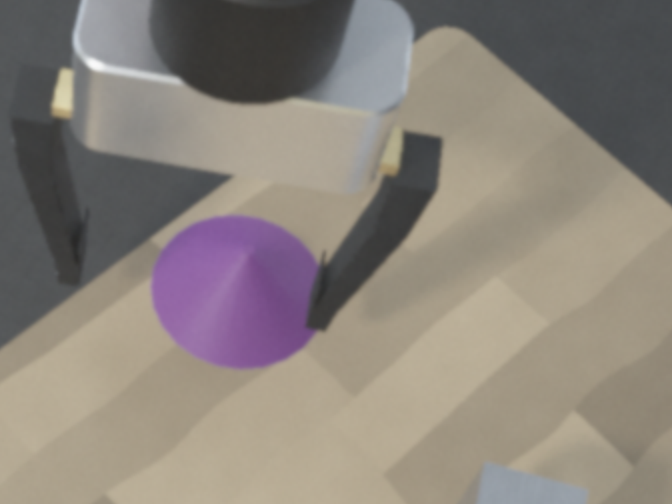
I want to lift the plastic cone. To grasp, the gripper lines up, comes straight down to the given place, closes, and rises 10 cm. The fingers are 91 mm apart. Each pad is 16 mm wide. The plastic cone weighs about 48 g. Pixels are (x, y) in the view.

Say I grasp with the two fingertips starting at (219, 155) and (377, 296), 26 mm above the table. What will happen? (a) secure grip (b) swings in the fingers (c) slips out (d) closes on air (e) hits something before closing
d
